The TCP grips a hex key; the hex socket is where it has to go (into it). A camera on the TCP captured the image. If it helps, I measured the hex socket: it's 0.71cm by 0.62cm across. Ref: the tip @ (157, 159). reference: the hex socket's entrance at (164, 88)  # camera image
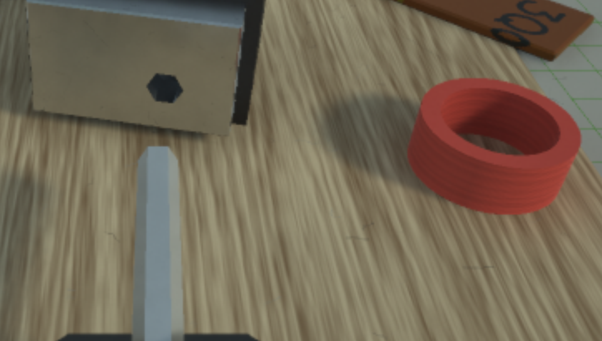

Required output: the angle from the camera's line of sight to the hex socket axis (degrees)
34°
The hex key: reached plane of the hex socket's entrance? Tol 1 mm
No
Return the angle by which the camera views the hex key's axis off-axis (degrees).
34°
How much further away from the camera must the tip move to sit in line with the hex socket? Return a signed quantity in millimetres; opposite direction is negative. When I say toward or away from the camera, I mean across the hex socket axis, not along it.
4
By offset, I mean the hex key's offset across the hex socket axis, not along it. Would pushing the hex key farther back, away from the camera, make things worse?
No
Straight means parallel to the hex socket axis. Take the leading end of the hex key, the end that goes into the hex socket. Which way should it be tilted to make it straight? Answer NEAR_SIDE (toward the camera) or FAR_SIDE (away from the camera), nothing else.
NEAR_SIDE
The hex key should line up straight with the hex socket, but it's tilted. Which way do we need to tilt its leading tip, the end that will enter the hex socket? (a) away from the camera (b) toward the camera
b
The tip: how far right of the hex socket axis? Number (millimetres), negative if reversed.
2
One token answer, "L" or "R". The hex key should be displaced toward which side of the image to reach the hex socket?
L
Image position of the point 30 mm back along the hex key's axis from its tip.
(157, 287)
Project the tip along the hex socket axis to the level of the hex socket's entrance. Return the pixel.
(182, 73)
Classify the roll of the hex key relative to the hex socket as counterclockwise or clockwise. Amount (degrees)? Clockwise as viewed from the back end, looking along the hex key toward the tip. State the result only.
Counterclockwise, 3°
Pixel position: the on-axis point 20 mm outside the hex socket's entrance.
(145, 152)
